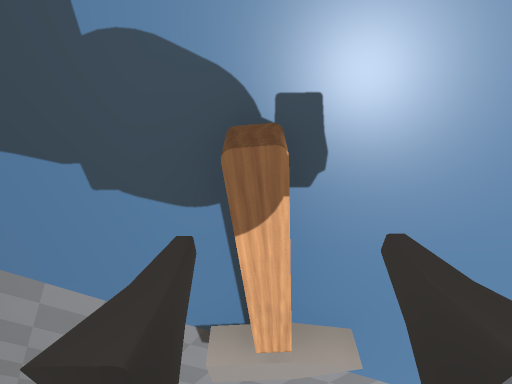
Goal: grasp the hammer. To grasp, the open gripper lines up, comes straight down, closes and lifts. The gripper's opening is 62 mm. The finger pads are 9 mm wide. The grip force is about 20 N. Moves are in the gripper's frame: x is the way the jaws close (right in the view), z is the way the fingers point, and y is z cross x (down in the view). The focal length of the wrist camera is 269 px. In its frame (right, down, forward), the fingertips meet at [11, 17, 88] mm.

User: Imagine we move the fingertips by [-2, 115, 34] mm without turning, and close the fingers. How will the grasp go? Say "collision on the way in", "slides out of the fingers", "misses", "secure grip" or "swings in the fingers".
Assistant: secure grip
